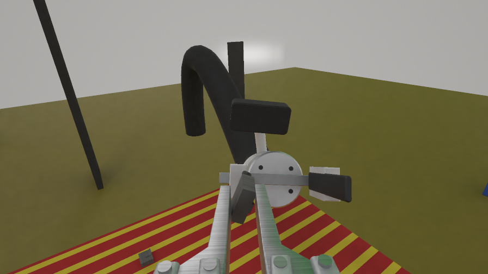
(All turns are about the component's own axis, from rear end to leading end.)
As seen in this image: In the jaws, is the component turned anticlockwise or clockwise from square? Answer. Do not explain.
Clockwise
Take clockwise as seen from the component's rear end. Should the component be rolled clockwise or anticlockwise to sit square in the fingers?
Anticlockwise
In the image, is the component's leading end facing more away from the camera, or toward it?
Away
